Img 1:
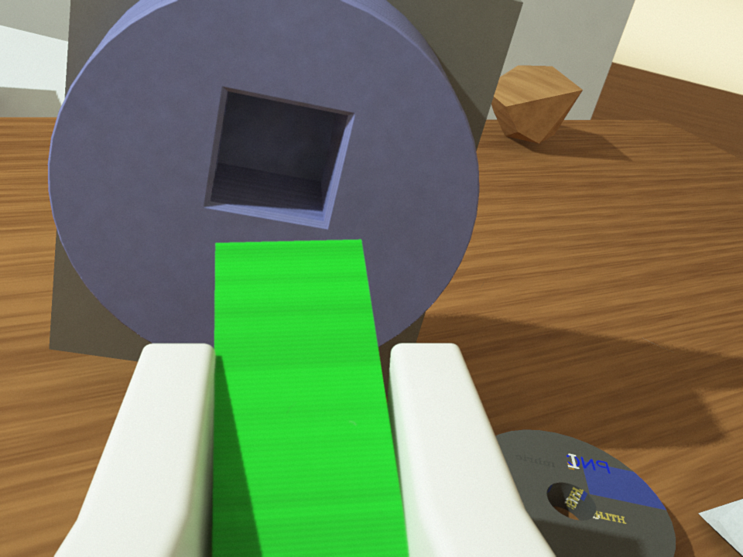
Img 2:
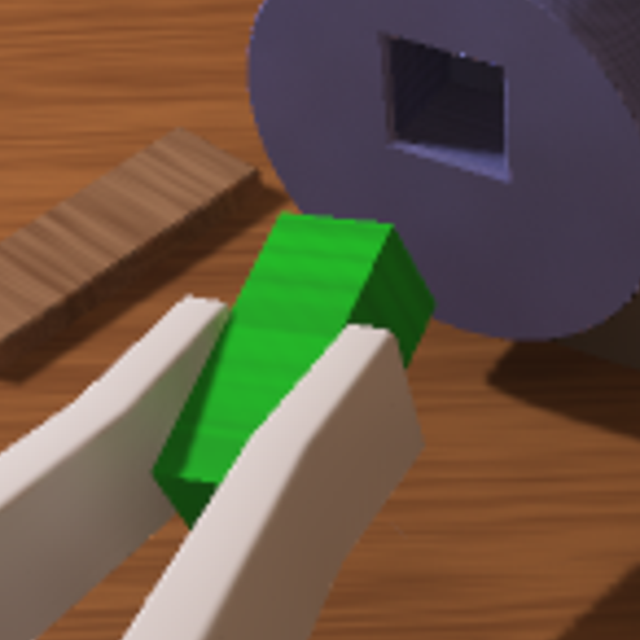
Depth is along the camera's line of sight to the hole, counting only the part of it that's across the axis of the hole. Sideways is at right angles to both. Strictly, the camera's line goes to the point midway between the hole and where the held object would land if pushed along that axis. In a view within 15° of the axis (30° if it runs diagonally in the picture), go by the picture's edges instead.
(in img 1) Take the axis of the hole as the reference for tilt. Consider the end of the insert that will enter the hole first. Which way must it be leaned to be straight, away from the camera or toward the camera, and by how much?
Away from the camera, 17°

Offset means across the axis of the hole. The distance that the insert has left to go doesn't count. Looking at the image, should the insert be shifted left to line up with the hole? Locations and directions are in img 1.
Yes

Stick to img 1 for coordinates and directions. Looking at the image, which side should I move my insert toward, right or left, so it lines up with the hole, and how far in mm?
Left, 2 mm

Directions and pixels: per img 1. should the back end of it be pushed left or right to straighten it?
left

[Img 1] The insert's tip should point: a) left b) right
b

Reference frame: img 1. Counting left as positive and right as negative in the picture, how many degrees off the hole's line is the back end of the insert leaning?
-4°

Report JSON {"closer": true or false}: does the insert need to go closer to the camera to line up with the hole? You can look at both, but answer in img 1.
{"closer": true}

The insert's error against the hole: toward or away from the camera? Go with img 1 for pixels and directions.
Away

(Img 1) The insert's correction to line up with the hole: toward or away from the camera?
Toward

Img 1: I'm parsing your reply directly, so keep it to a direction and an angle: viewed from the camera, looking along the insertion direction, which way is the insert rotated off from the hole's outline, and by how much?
counterclockwise 10°

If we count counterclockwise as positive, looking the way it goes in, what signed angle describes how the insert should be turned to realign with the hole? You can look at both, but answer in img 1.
-10°

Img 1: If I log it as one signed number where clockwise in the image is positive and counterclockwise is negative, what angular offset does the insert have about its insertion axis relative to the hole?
-10°
